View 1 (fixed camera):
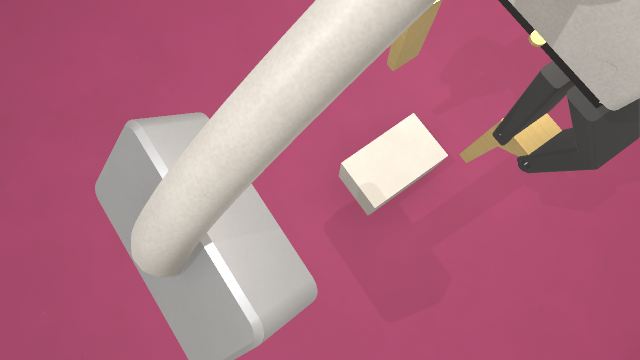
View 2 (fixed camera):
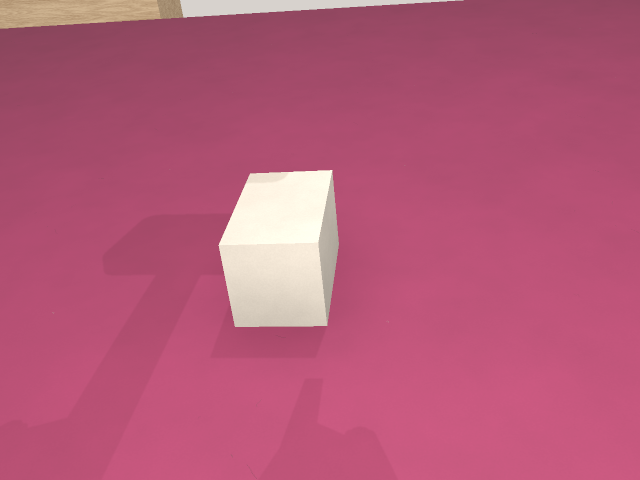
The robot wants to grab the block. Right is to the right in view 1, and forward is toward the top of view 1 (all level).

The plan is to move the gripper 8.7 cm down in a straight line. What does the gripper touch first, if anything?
Nothing
